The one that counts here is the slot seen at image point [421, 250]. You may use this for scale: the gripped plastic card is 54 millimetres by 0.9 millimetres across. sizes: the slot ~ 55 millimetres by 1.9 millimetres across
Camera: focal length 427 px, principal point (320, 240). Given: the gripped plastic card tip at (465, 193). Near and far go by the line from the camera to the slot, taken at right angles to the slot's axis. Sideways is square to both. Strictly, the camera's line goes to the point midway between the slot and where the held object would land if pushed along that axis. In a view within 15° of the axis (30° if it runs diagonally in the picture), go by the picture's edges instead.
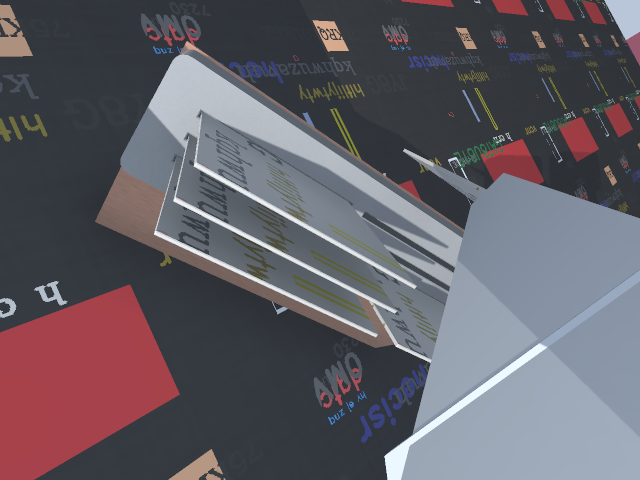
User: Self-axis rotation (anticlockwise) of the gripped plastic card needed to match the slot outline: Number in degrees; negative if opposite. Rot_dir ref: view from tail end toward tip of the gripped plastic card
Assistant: 0
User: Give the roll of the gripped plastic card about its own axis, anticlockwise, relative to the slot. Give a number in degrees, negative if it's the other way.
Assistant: 0
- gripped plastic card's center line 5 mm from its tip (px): (472, 197)
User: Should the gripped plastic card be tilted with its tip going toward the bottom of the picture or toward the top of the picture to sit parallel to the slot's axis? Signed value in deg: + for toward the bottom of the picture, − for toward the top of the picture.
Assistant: 0
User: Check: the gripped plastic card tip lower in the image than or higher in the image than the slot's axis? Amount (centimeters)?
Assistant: higher, 2.4 cm
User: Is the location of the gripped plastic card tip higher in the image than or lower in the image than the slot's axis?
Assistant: higher
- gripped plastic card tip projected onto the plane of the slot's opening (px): (456, 188)
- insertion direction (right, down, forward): [-0.22, -0.42, 0.88]
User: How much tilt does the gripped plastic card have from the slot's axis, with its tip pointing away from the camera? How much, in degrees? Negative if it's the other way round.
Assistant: 7
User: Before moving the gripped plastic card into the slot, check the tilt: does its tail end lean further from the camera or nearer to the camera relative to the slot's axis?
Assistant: nearer
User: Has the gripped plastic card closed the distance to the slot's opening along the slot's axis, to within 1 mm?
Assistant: no
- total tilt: 7°
